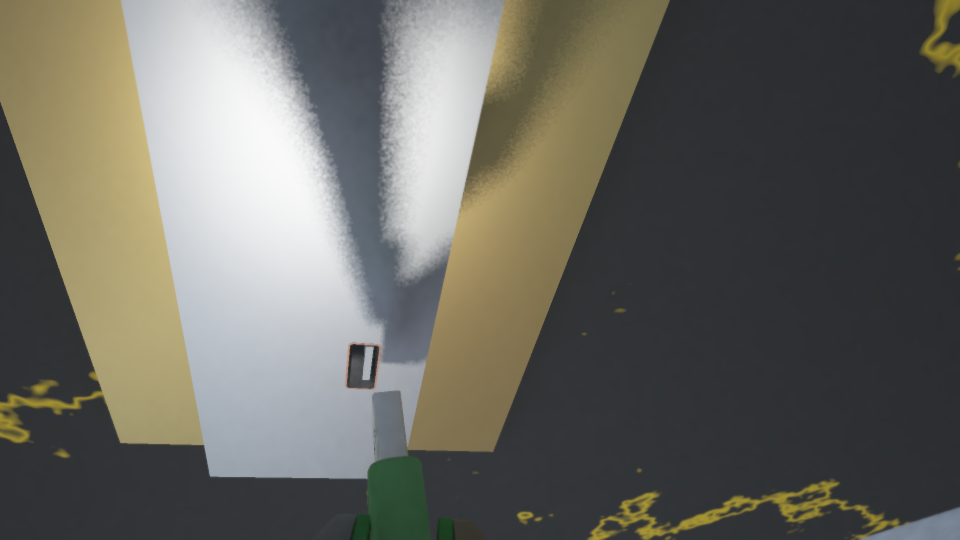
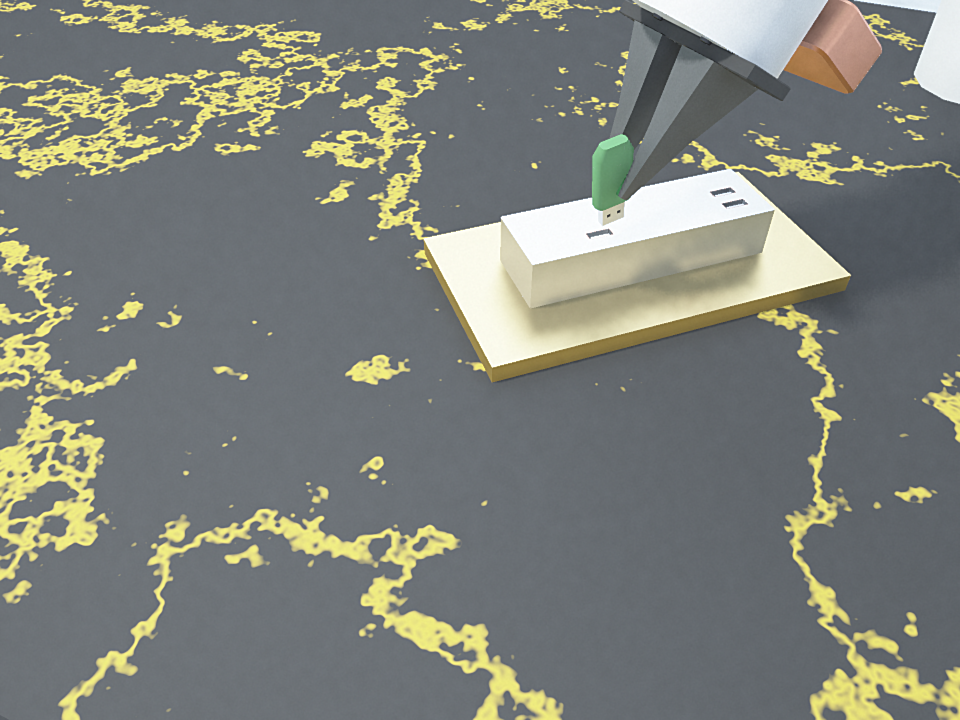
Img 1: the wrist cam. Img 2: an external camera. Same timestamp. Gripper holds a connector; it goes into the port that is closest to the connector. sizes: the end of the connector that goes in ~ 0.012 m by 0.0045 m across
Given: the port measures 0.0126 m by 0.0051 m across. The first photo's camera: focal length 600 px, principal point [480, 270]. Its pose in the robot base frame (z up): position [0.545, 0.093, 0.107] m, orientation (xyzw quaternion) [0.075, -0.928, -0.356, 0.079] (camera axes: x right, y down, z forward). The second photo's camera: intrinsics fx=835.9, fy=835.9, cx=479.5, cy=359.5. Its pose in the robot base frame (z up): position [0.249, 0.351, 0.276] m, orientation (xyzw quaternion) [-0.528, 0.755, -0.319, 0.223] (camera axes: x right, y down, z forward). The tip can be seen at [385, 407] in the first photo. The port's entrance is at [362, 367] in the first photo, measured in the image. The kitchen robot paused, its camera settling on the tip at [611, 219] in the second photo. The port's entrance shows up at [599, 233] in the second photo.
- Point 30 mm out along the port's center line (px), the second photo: [606, 180]
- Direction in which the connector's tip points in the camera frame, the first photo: [-0.19, -0.79, 0.59]

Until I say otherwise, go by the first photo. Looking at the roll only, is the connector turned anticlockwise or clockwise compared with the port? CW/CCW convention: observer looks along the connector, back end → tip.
Anticlockwise

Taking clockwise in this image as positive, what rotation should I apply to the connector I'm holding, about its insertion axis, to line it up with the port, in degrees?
+4°

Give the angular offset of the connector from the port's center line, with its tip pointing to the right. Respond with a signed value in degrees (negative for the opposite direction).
-7

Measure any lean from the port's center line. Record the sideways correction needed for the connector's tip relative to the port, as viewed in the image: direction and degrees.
Right, 7°

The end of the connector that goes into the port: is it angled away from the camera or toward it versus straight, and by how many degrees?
Toward the camera, 10°

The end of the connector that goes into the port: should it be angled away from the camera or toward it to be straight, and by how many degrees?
Away from the camera, 10°
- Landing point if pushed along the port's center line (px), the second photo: [608, 237]

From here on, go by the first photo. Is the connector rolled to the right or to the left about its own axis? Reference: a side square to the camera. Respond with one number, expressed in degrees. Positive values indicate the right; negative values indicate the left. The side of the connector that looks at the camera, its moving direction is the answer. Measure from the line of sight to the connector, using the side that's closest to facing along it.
4
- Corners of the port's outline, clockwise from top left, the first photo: [350, 343], [379, 345], [373, 388], [346, 387]
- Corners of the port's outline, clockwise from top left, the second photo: [585, 233], [608, 228], [613, 234], [590, 239]
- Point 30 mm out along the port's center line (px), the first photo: [352, 530]

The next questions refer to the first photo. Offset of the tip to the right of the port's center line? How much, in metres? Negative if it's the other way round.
0.004

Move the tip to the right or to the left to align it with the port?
Left
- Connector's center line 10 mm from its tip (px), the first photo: [391, 465]

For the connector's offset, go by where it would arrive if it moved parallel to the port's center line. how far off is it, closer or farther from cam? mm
closer, 3 mm
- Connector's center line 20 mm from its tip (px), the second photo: [612, 188]
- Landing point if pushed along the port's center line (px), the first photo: [386, 358]
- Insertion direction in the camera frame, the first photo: [-0.09, -0.67, 0.73]

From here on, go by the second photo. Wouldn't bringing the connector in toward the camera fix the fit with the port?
No

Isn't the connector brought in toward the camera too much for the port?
Yes
